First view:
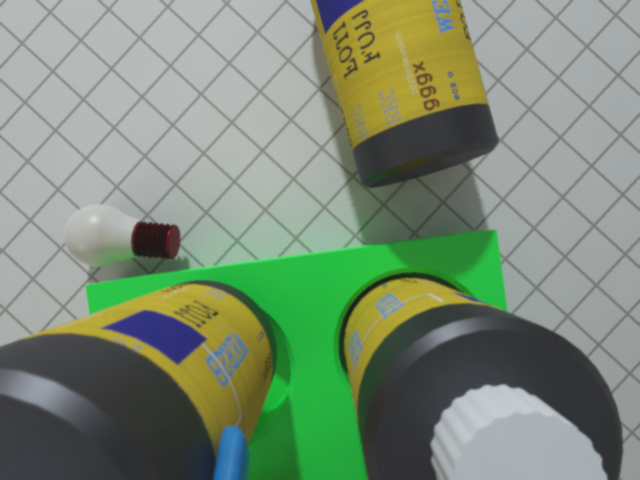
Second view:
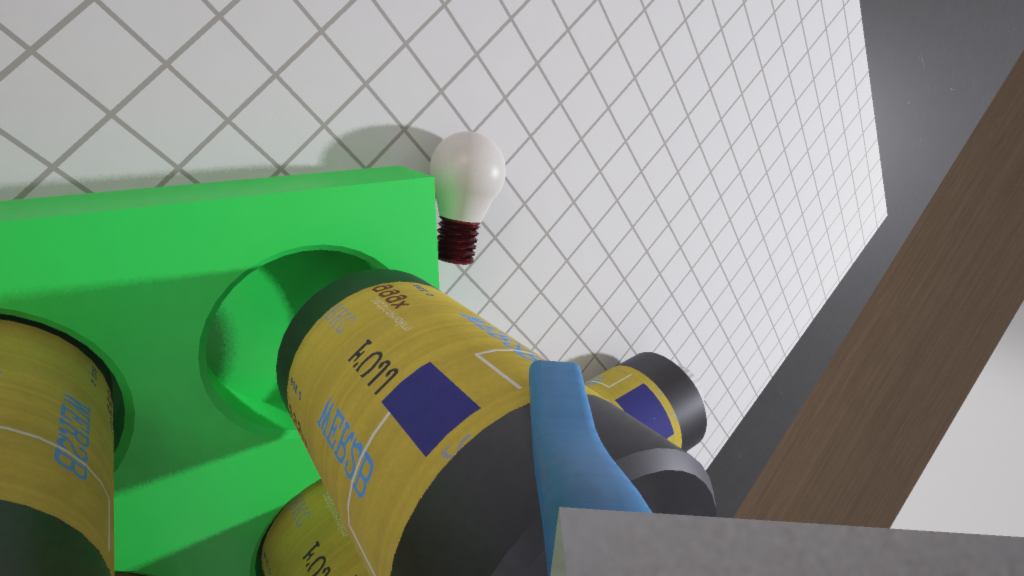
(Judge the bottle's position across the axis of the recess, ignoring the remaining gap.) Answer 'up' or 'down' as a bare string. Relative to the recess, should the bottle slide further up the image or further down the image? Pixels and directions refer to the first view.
down

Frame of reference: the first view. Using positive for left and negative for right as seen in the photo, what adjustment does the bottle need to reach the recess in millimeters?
-0.8 mm

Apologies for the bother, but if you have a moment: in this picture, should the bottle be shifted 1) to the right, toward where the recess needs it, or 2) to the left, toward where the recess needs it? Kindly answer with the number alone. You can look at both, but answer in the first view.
1

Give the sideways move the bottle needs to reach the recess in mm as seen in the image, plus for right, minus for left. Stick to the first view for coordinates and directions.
+0.8 mm
